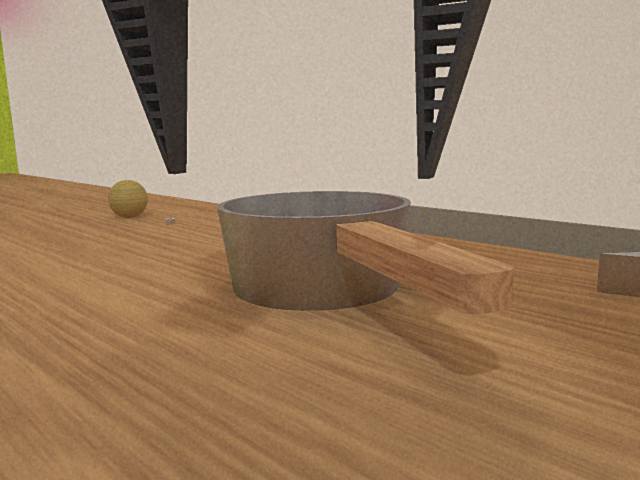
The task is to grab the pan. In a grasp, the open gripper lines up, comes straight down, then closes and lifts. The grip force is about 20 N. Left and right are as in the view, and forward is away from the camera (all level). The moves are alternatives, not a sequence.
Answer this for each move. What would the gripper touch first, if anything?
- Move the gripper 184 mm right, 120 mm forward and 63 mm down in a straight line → The pan
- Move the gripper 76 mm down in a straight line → The pan
